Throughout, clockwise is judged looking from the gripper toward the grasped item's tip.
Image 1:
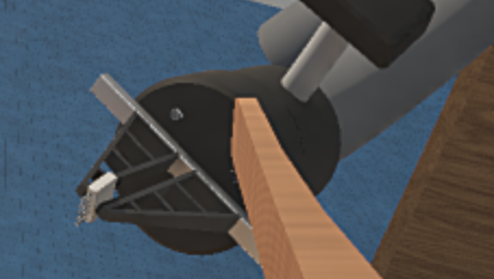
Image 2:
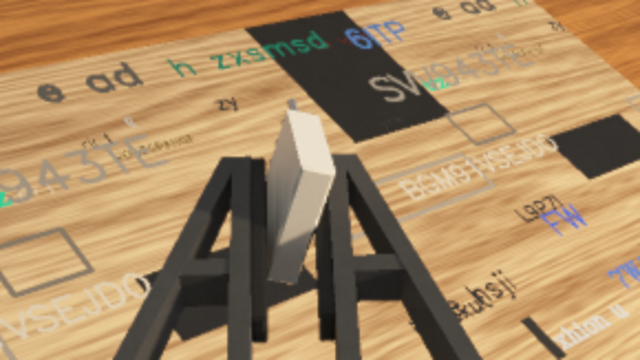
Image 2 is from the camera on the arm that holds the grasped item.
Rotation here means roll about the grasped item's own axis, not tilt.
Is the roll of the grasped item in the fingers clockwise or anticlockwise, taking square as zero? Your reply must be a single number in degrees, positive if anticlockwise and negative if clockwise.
-18

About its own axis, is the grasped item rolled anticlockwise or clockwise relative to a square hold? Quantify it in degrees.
Clockwise, 18°

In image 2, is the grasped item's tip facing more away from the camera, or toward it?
Away
